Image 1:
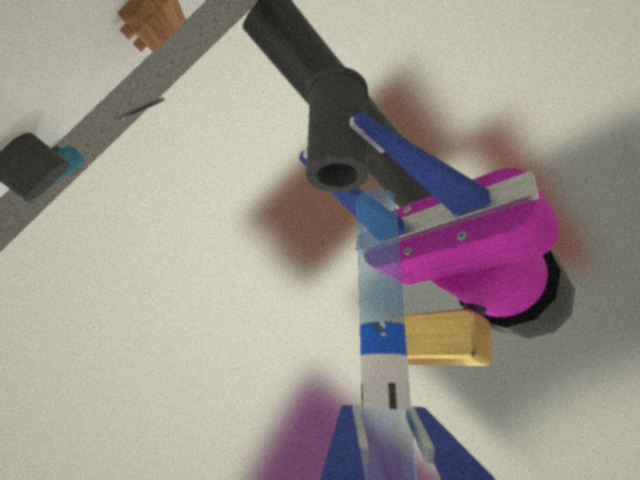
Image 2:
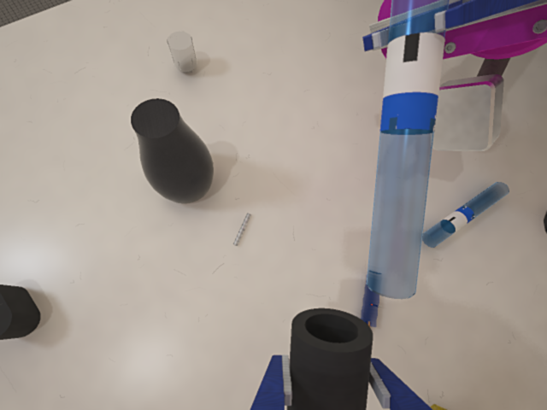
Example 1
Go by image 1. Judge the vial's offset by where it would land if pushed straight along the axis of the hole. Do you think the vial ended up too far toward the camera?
Yes
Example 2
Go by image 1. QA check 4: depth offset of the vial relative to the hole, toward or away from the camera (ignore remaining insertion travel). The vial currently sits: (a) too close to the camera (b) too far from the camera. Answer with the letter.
a
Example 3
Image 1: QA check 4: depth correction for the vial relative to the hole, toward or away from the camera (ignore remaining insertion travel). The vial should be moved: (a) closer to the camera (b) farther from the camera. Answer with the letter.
b
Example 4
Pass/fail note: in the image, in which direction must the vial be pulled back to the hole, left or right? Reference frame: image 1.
Left
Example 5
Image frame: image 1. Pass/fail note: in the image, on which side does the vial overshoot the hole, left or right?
Right
